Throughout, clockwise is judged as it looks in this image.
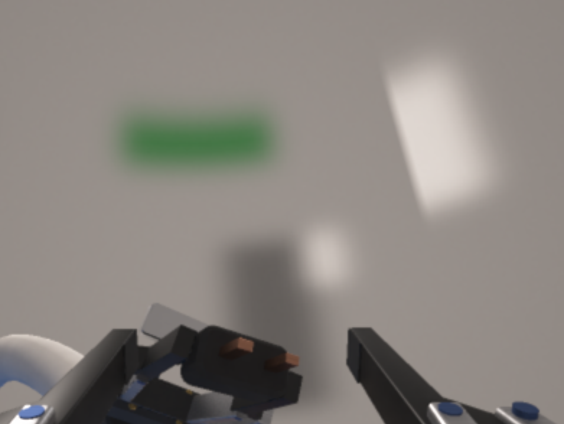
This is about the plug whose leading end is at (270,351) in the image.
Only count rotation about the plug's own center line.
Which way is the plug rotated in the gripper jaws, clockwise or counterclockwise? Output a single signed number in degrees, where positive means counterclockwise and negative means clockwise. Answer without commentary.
7
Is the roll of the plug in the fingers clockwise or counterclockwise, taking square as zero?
counterclockwise
